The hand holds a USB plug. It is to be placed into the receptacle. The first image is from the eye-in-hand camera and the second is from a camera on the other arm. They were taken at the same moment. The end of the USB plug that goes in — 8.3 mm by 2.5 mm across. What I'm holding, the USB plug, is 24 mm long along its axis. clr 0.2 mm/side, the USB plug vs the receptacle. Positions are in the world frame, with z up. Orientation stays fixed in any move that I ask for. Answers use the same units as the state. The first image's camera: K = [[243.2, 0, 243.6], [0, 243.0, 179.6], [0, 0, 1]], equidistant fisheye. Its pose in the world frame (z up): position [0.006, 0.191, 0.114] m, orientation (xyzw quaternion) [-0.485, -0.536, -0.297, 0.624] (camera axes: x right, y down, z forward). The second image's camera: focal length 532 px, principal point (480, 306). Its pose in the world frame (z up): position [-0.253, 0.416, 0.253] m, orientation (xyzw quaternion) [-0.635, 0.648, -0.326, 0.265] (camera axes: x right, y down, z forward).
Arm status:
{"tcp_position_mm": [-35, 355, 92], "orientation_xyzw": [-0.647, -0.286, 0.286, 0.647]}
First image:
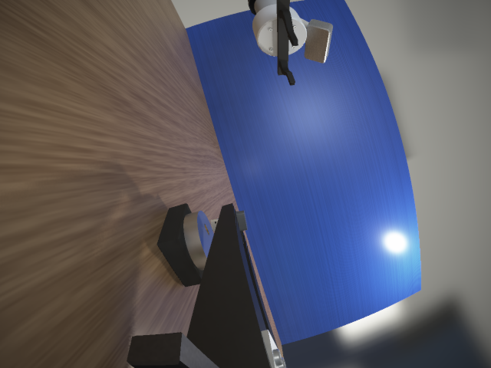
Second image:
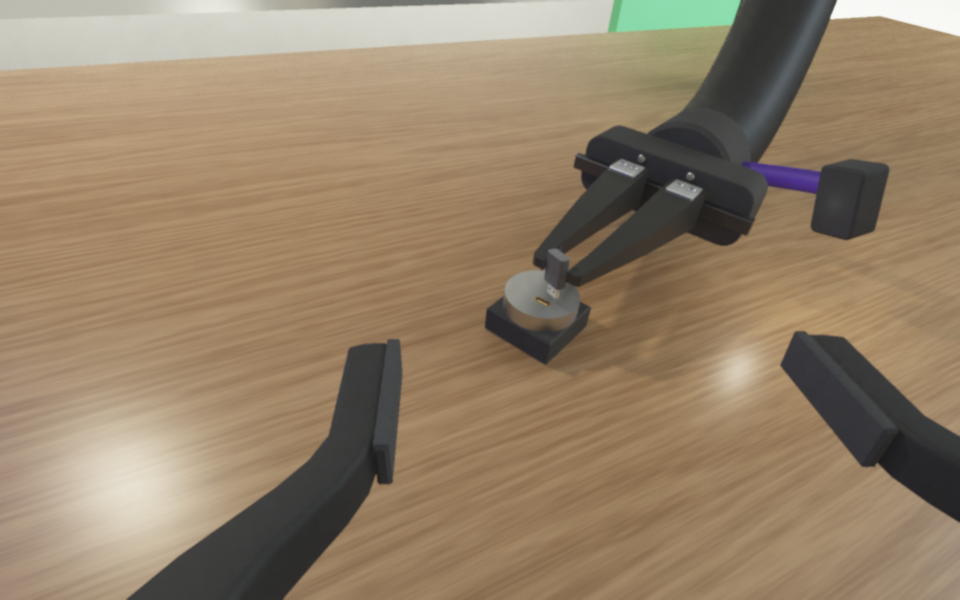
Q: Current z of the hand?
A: 92 mm
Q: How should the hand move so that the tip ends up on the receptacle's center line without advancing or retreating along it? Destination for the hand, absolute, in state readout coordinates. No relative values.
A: [-34, 360, 92]
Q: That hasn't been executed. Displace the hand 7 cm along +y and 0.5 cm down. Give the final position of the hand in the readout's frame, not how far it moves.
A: [-35, 425, 87]
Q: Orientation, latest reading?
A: [-0.647, -0.286, 0.286, 0.647]
